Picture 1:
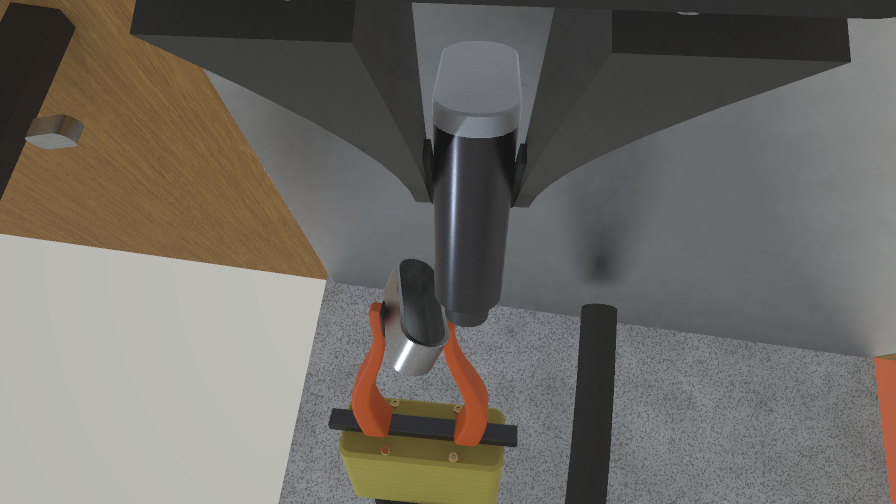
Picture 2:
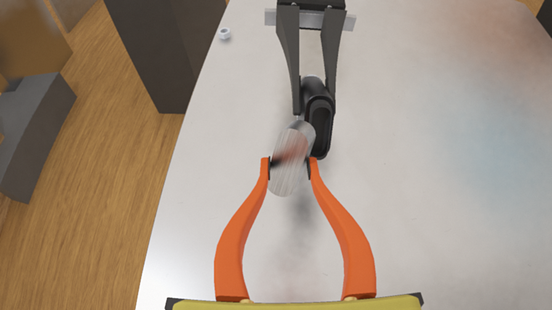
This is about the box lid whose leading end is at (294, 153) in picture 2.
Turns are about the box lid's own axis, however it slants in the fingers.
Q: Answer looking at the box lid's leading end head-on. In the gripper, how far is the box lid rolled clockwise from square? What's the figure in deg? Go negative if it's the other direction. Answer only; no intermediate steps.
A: -15
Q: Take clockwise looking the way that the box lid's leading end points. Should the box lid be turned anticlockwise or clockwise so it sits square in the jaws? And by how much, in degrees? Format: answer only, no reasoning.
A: Anticlockwise, 15°
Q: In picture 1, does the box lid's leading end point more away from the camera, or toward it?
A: Toward
